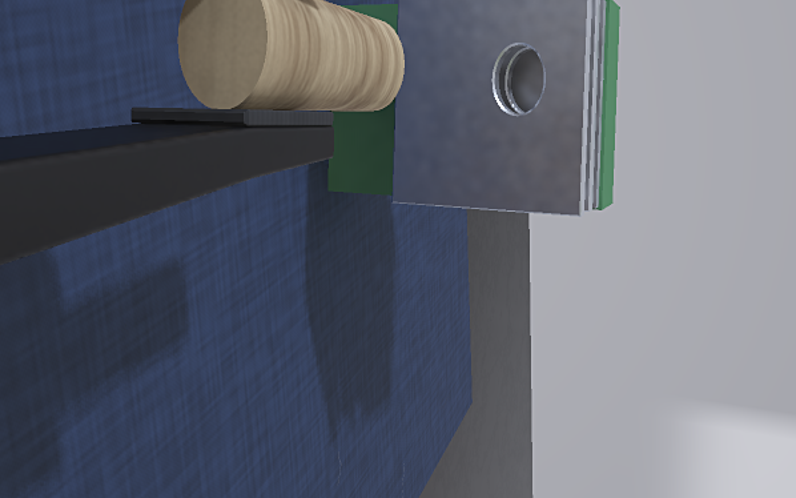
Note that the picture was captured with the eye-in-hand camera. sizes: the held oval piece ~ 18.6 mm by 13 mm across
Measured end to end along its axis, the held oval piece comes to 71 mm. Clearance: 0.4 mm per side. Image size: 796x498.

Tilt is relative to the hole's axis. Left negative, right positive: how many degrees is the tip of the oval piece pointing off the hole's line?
-5°

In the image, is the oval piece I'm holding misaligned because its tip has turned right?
No

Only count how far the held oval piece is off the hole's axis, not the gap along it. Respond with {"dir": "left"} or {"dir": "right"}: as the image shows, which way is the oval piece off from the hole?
{"dir": "left"}
